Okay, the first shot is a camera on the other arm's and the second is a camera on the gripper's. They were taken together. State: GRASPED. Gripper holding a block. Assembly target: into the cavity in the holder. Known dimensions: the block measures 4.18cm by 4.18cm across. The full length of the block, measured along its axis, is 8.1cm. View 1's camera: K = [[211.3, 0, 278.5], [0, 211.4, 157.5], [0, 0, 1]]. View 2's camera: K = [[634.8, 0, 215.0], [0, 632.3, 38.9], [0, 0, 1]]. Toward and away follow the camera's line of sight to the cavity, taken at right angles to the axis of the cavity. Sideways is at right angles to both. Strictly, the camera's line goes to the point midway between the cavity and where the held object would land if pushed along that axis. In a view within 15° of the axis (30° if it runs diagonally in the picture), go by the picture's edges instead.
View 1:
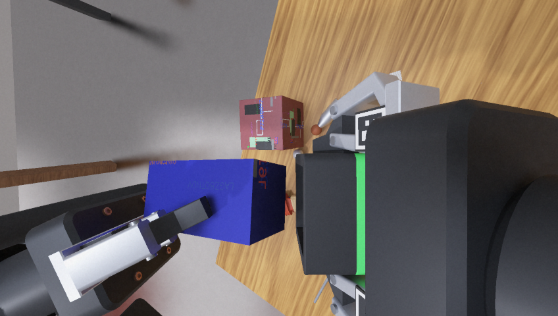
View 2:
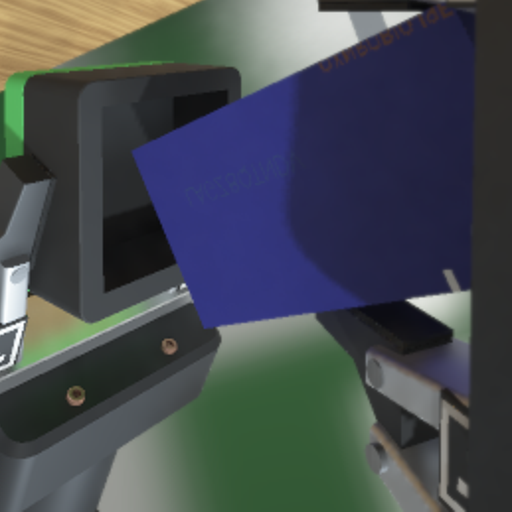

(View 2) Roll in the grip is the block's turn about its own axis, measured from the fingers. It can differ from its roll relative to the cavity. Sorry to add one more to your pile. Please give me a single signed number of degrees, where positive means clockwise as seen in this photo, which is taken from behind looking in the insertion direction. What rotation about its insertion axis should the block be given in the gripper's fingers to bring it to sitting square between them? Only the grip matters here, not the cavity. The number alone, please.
8
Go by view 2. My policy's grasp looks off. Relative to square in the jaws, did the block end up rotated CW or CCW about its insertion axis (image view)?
CCW
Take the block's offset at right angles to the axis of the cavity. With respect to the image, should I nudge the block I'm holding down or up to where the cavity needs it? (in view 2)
up
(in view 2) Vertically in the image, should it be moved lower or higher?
Higher
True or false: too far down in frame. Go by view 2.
True
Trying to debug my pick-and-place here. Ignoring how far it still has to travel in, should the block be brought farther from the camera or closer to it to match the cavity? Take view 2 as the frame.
Closer
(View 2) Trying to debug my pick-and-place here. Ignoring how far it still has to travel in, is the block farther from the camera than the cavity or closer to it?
Farther
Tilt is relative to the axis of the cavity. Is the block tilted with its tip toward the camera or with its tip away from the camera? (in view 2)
It's tilted 11° with its tip away from the camera.
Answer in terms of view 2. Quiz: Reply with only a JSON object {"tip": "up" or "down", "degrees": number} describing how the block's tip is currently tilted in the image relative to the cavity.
{"tip": "down", "degrees": 22}
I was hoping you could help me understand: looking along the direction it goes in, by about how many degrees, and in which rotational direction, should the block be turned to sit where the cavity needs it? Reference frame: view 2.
8° clockwise
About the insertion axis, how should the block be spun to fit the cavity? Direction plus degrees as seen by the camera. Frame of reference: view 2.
CW 8°
